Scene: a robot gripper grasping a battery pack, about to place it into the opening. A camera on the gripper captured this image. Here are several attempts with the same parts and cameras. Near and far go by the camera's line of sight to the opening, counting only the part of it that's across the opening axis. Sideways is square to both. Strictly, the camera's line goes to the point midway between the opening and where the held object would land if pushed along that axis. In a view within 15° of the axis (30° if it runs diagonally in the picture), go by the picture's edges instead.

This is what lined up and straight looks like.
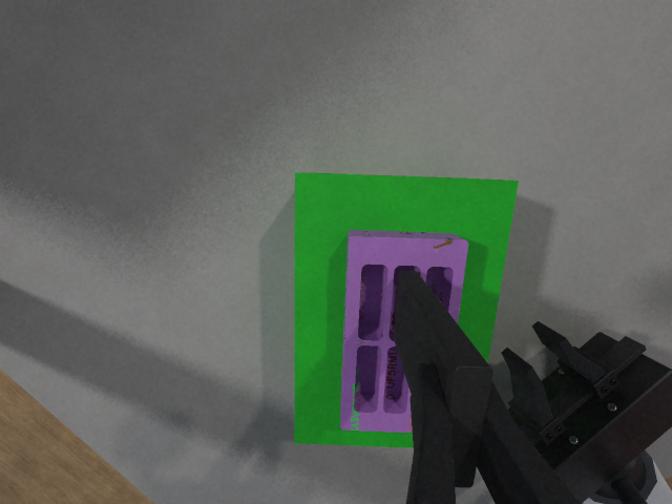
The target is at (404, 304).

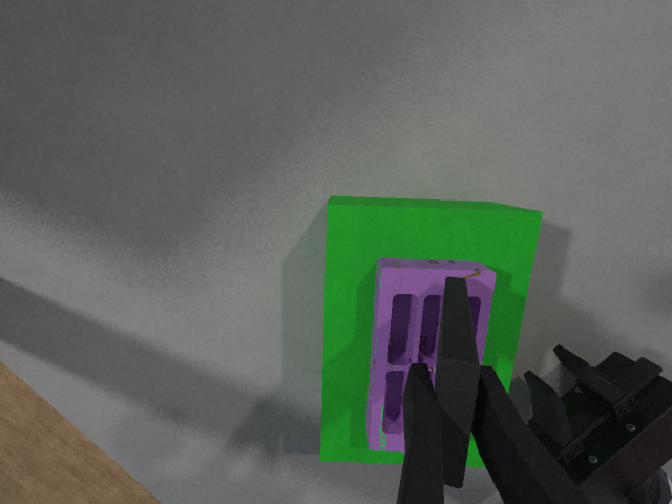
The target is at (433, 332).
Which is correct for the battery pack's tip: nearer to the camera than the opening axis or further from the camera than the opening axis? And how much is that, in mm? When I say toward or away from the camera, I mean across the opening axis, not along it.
Nearer, 9.4 mm
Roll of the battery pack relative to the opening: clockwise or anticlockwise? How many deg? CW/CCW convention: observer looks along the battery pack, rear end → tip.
0.0 degrees
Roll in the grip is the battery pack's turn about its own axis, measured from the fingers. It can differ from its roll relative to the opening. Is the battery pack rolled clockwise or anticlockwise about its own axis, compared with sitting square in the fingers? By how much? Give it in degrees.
Clockwise, 0.2 degrees

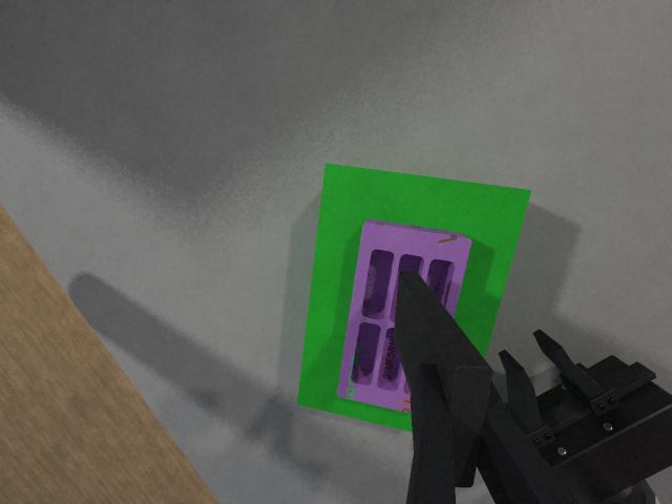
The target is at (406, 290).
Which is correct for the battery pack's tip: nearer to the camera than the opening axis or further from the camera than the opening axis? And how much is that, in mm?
Further, 1.2 mm
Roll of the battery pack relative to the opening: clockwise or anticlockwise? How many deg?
Anticlockwise, 5.5 degrees
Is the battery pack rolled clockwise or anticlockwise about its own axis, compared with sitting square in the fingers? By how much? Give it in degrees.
0.0 degrees

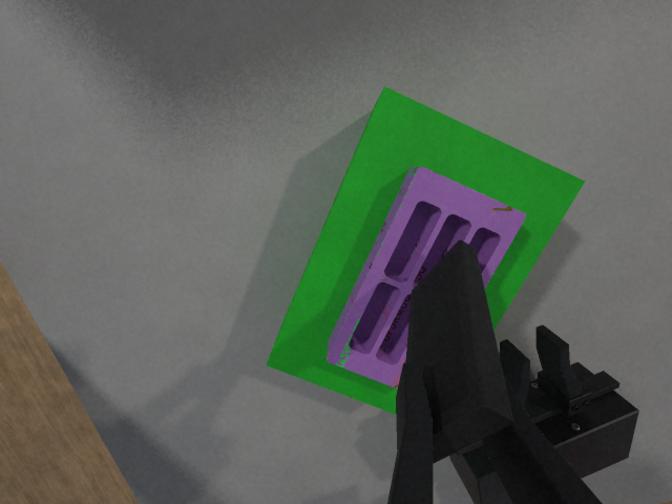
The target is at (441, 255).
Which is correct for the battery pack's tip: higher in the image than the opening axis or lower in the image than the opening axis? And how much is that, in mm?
Lower, 6.3 mm
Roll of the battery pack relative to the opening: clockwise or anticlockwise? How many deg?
Clockwise, 6.1 degrees
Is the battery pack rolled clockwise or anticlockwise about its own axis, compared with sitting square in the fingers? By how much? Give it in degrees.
Clockwise, 25.2 degrees

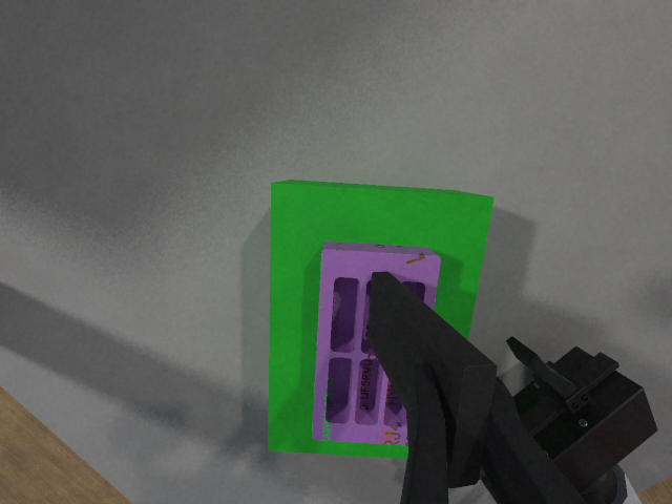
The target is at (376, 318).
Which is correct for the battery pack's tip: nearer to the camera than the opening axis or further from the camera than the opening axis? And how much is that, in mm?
Nearer, 7.0 mm
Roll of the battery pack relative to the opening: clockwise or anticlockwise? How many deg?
Anticlockwise, 1.6 degrees
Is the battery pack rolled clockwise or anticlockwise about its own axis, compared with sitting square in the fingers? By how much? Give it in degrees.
Anticlockwise, 0.1 degrees

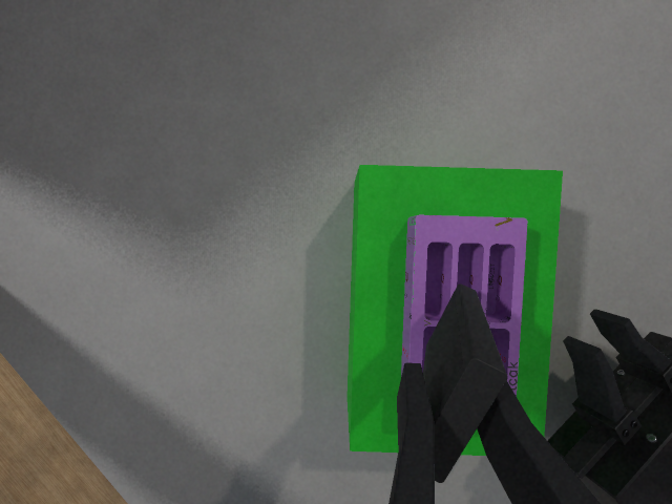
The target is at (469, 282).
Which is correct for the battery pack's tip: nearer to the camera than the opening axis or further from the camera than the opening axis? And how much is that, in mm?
Nearer, 3.7 mm
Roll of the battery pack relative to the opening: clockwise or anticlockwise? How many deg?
Clockwise, 21.0 degrees
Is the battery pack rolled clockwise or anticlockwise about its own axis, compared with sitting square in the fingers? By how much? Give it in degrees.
Clockwise, 19.8 degrees

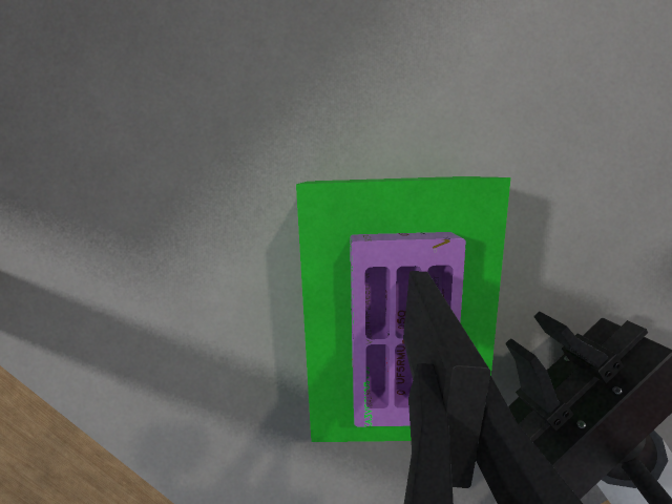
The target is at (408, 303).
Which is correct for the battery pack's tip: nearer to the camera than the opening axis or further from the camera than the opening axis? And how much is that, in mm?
Nearer, 1.3 mm
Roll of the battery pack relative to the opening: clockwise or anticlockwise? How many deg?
Clockwise, 3.7 degrees
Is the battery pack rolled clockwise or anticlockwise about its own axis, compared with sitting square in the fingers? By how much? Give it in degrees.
0.0 degrees

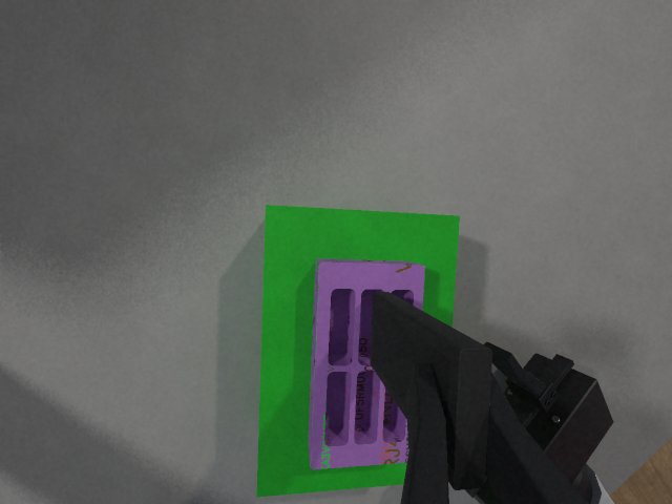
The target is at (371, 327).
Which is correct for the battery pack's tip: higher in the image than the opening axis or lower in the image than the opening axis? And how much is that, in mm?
Higher, 2.7 mm
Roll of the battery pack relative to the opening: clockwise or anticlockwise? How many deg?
Anticlockwise, 0.6 degrees
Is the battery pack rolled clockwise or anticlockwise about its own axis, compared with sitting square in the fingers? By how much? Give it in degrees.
Anticlockwise, 0.2 degrees
